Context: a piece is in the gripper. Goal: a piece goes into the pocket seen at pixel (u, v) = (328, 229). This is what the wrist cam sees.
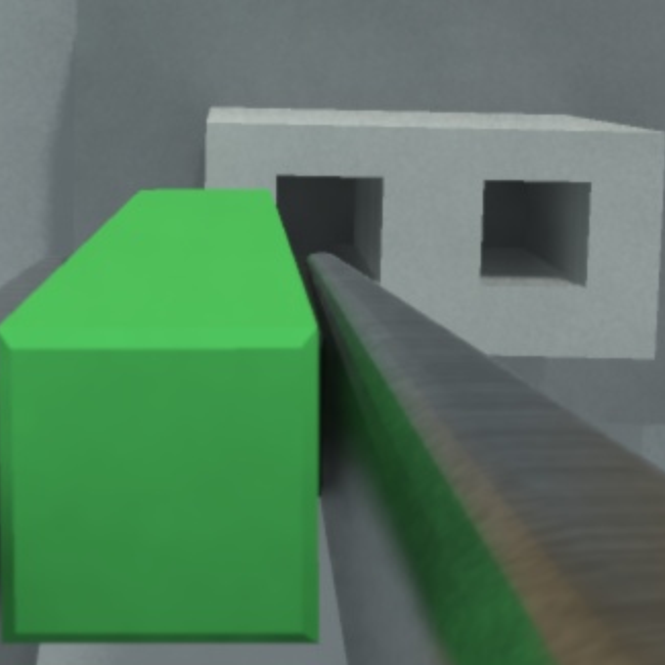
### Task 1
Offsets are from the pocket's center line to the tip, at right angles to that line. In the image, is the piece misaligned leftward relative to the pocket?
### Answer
Yes
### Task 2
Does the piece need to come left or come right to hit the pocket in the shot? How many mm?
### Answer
Right, 17.5 mm
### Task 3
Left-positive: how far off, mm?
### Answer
17.5 mm
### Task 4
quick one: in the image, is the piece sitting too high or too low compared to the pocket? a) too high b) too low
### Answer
a
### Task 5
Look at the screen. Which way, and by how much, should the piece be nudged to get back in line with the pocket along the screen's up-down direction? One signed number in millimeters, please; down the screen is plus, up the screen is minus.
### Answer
+2.6 mm
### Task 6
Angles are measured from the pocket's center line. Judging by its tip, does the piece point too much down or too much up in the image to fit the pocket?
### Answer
down
